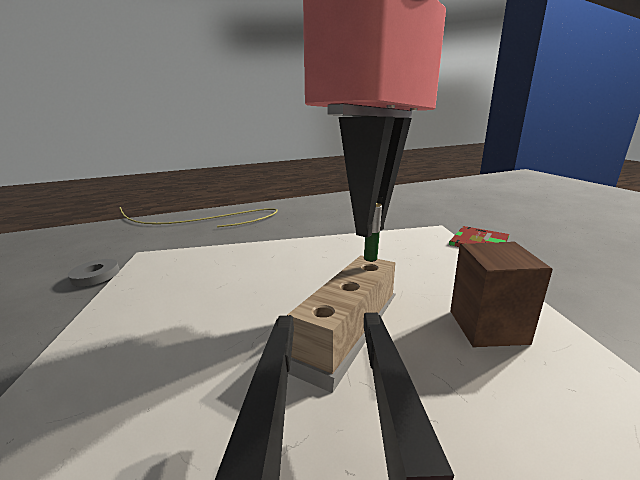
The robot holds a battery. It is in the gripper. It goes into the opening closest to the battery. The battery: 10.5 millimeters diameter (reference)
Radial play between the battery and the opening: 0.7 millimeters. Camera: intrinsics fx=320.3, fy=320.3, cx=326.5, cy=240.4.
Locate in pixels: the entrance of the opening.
[369, 267]
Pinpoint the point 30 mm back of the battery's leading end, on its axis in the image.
[373, 222]
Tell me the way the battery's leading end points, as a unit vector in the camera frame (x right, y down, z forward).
[-0.01, 0.90, 0.43]
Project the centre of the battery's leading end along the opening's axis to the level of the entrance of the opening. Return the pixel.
[369, 267]
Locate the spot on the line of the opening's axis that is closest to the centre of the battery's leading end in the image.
[370, 258]
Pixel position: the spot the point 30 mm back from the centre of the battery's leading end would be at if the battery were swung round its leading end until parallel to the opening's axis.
[372, 221]
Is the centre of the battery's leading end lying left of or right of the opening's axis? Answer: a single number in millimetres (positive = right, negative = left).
0.2
